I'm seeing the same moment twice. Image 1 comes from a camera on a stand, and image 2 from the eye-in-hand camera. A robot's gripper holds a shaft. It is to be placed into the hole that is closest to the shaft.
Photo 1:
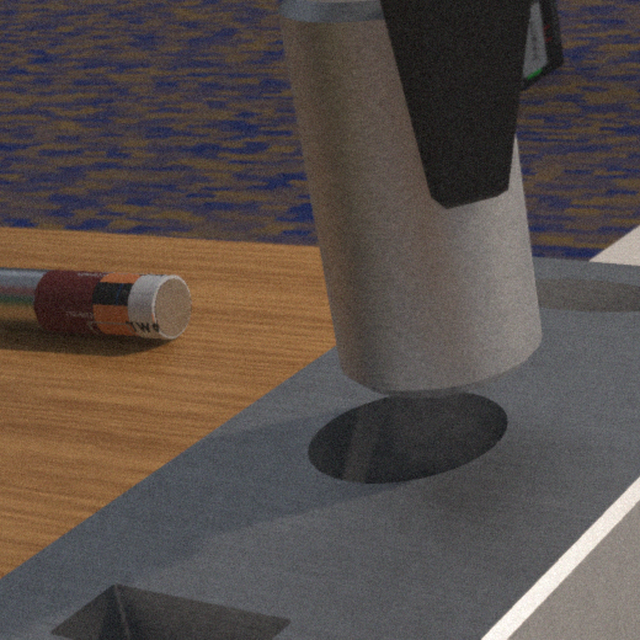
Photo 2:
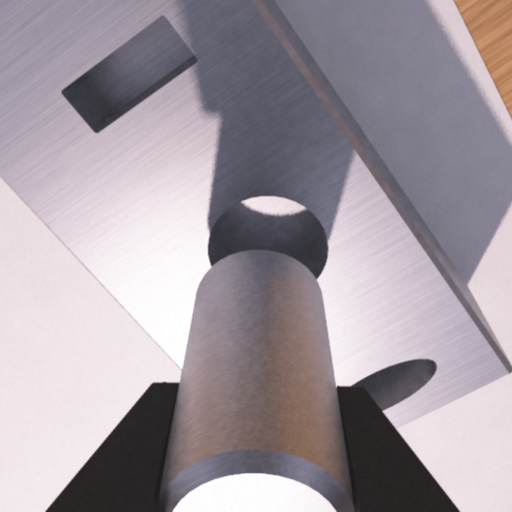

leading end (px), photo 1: [443, 360]
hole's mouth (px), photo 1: [408, 434]
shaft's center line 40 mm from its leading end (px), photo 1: [400, 82]
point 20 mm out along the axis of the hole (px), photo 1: [385, 304]
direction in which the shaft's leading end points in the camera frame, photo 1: [0.10, 0.92, 0.37]
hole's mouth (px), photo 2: [267, 250]
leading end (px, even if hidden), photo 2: [259, 299]
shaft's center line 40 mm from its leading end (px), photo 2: [256, 452]
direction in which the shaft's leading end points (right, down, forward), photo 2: [0.02, -0.38, 0.92]
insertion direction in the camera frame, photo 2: [0.02, -0.37, 0.93]
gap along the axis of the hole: 10.3 mm
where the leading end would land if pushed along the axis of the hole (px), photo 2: [259, 273]
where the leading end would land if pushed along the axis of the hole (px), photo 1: [454, 426]
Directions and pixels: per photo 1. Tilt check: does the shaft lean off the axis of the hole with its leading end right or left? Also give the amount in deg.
left, 0.7°
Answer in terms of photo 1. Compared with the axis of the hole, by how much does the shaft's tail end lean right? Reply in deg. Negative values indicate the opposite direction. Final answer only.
0.7
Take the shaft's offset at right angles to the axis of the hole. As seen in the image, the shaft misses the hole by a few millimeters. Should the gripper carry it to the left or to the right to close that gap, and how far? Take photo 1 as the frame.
To the left, 6.6 mm
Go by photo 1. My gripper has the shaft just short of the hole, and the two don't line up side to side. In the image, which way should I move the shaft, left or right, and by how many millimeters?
Left, 6.6 mm
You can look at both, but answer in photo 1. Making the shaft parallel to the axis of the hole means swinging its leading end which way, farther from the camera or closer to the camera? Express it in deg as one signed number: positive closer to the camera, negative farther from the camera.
-0.1
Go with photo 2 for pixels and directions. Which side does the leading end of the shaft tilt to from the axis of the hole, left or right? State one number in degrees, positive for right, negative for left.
0.1
